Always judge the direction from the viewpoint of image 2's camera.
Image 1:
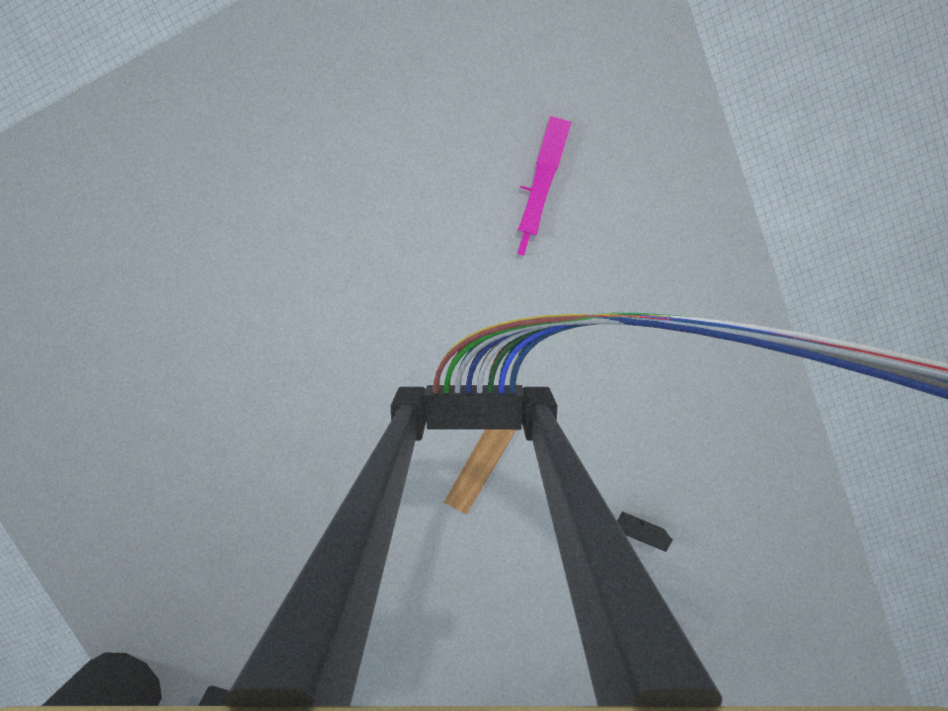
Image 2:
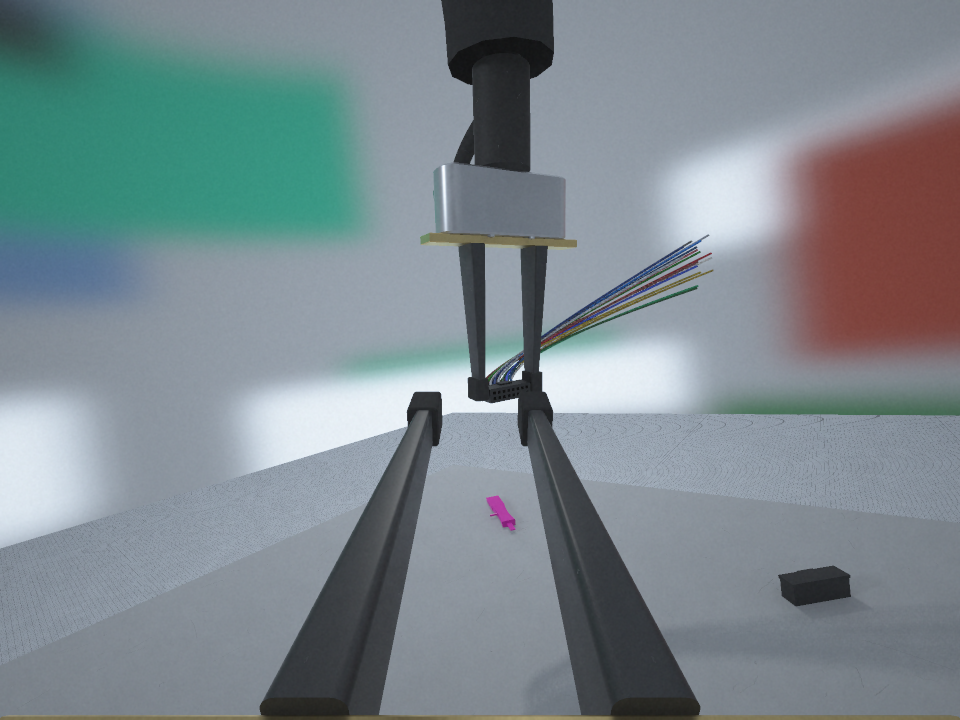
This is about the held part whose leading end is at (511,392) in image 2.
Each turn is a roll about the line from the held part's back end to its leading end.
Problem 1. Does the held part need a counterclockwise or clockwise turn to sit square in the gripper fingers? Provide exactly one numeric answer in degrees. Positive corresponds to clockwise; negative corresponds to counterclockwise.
2
